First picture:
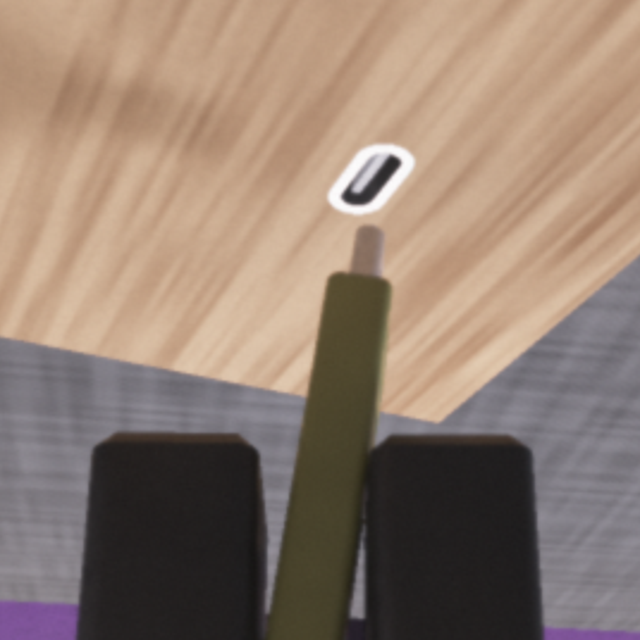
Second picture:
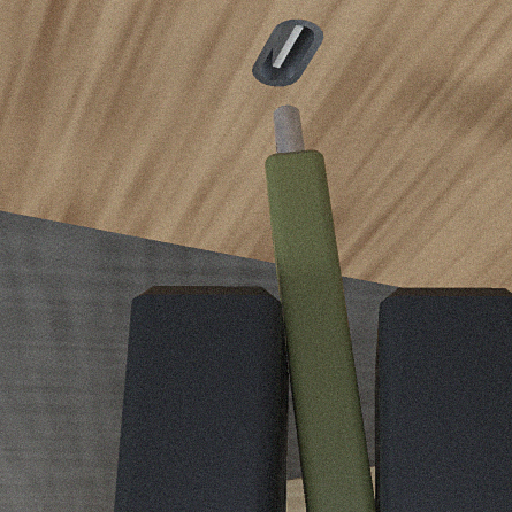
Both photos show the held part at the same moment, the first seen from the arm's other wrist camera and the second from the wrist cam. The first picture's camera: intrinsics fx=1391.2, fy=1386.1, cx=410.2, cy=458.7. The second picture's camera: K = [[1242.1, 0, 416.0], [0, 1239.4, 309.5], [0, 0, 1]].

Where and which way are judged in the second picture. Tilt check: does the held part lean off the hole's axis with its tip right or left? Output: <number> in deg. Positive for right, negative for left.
-7
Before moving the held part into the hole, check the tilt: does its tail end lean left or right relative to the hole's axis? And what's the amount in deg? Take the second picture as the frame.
Right, 7 deg
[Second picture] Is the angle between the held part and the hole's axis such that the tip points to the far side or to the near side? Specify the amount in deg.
Near side, 2 deg
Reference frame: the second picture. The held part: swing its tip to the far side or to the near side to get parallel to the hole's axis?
Far side
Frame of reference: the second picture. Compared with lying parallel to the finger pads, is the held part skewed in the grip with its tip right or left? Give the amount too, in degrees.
Left, 8 deg
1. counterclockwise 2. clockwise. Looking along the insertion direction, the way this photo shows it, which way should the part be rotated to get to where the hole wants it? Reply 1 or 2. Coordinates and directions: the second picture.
2
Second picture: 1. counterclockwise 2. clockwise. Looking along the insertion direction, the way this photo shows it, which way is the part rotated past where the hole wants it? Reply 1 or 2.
1
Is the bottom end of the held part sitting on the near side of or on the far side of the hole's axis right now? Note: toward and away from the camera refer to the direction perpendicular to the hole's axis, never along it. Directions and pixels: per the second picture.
Far side
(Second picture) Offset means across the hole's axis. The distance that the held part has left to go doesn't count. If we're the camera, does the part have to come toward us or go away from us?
toward us
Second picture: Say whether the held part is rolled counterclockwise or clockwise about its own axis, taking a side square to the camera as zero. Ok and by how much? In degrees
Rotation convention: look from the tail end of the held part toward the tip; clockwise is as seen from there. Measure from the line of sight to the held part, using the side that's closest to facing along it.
Clockwise, 2 deg
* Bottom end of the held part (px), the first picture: (369, 251)
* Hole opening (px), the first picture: (370, 179)
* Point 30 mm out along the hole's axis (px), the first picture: (367, 496)
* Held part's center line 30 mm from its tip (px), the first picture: (318, 578)
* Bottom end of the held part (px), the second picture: (287, 128)
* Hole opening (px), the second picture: (287, 53)
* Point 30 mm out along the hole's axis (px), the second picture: (283, 329)
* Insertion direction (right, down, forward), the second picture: [-0.04, -0.89, 0.45]
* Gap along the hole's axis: 0.8 cm
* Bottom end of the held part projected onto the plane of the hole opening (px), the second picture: (288, 61)
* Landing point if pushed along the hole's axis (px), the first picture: (370, 172)
